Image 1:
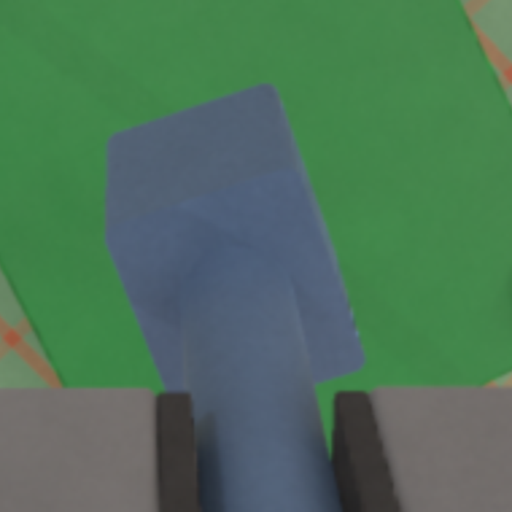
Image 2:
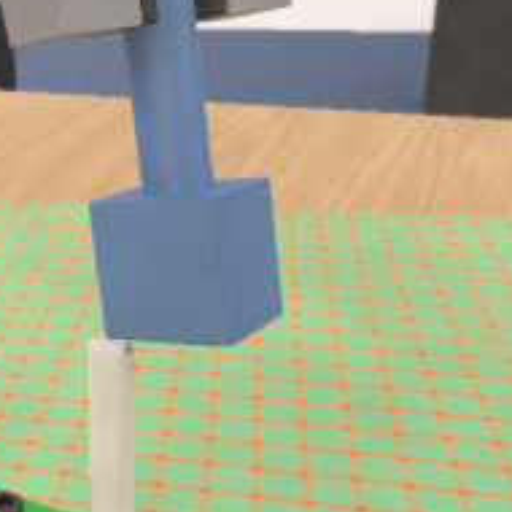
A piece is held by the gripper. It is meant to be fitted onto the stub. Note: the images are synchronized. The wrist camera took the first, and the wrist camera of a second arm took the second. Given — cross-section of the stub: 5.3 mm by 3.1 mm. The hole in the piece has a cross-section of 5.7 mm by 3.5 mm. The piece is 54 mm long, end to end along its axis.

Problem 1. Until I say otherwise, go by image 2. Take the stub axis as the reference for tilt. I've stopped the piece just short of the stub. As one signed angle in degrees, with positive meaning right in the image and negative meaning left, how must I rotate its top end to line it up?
7°

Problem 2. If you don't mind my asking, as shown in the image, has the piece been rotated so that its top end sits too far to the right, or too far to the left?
Its top end sits 7° too far to the left.

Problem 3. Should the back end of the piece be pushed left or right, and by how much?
Right, 7°

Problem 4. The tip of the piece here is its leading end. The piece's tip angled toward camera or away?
toward

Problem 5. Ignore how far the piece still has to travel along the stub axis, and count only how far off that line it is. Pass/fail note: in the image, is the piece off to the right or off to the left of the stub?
Off to the right

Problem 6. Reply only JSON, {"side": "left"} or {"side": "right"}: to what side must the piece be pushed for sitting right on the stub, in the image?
{"side": "left"}

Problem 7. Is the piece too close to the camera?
Yes.

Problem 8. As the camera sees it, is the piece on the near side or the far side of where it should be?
the near side
